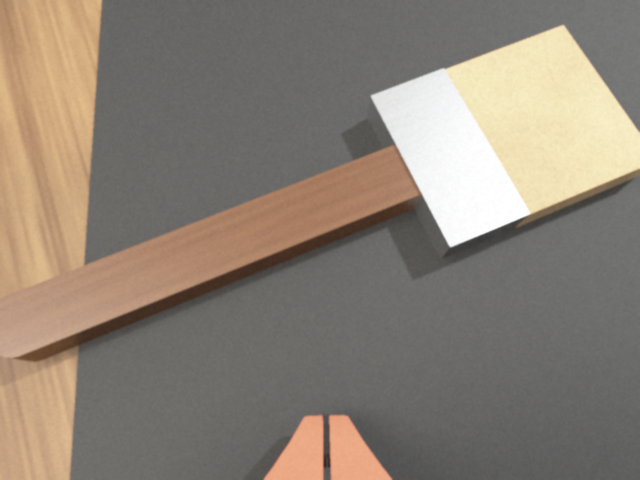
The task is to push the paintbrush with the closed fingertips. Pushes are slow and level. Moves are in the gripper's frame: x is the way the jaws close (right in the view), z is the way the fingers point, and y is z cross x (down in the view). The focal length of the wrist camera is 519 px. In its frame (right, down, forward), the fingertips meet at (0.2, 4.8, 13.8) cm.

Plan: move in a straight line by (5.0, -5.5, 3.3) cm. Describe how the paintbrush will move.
It slides, and turns counterclockwise by about 10° (seen from above).

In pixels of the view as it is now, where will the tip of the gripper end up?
(485, 197)

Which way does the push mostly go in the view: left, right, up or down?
up

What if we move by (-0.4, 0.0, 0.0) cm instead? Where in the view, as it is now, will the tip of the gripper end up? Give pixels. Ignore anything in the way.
(310, 421)

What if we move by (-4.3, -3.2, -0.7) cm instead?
(147, 318)
